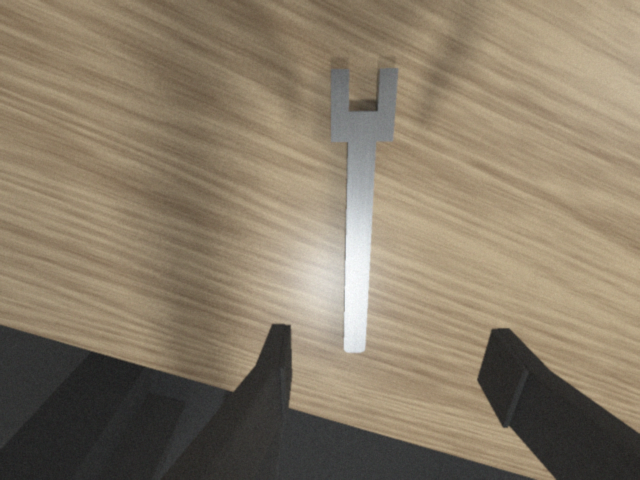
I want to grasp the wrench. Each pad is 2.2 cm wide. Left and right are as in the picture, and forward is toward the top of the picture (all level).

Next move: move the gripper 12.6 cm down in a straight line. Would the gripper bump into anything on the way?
Yes.
